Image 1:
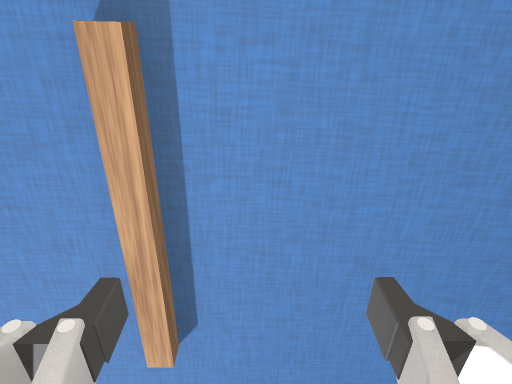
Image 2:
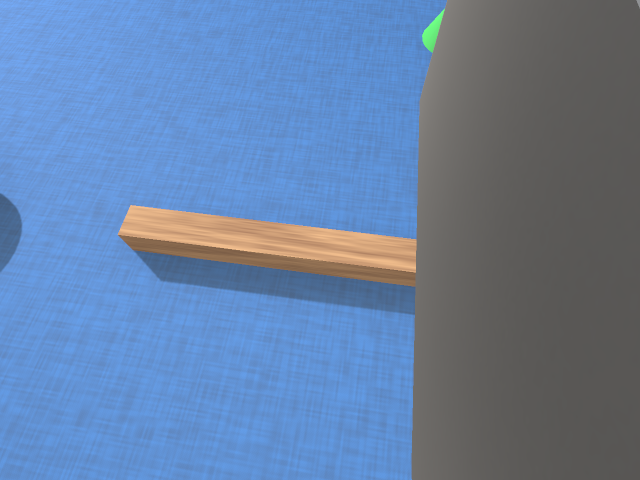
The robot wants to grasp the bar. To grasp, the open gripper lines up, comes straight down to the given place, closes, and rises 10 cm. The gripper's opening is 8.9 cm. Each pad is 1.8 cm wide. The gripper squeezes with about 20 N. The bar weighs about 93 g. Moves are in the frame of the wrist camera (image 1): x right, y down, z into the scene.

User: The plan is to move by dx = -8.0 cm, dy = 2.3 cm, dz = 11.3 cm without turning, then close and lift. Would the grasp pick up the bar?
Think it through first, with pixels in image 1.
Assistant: Open fingertips: [77, 277] and [202, 276]
Their height above the table: 3.1 cm
Way in: clear.
Between the pads: nothing. They close 0.7 cm short of it.
Answer: No.

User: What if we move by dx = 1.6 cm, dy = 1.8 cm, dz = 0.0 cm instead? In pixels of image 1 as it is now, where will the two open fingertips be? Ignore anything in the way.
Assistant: [168, 345] and [413, 343]

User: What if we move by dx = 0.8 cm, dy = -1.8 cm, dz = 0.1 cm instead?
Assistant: [148, 247] and [392, 247]

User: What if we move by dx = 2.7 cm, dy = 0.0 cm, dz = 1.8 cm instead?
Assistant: [206, 282] and [417, 281]

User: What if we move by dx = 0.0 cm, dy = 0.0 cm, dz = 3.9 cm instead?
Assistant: [157, 270] and [341, 269]

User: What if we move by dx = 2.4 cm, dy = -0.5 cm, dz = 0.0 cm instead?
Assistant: [191, 282] and [435, 281]

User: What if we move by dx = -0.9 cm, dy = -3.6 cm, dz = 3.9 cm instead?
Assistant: [138, 195] and [322, 196]

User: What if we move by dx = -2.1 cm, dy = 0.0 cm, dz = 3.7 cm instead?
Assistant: [111, 271] and [298, 270]
